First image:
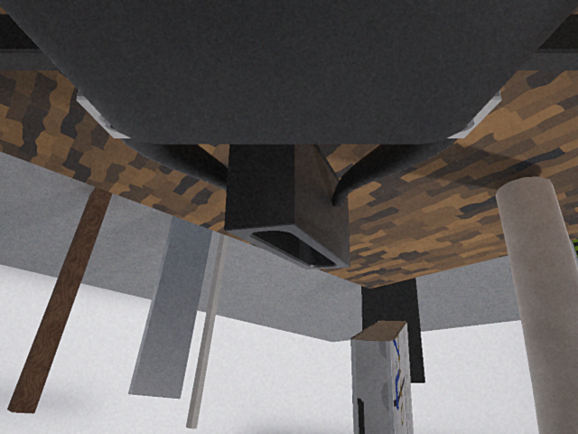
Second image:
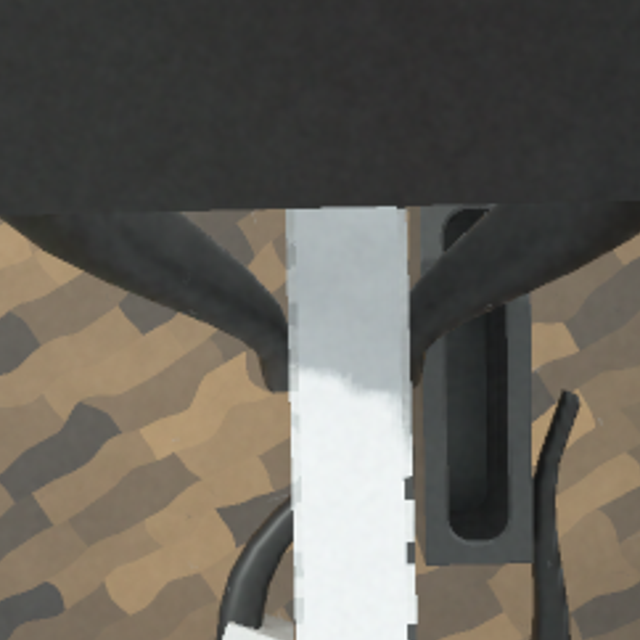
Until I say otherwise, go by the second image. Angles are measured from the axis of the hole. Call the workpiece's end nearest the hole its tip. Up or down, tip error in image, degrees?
Down 5°

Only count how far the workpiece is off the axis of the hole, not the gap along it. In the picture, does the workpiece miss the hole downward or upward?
It misses upward in the picture.

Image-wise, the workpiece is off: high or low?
High

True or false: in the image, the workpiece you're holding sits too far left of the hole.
True
